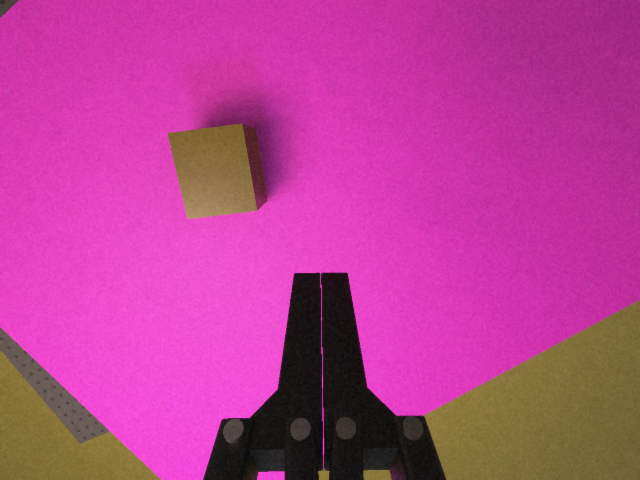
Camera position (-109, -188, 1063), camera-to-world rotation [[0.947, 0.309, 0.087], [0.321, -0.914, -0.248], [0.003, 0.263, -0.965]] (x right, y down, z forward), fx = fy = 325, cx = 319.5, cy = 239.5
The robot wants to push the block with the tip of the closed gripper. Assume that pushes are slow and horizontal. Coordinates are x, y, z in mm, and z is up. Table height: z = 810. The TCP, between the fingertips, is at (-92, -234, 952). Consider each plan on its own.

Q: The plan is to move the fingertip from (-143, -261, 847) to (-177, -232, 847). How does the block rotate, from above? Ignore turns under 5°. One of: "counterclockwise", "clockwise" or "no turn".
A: clockwise

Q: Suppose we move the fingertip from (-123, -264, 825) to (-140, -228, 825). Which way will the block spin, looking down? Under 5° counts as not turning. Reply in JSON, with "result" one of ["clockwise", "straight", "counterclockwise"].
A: {"result": "counterclockwise"}

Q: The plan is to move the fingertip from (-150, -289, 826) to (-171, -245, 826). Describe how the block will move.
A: It slides, and turns clockwise by about 10° (seen from above).

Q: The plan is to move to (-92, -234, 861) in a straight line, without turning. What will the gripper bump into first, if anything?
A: Nothing

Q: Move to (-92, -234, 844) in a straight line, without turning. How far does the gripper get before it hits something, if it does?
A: All the way

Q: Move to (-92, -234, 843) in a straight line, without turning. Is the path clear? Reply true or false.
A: true
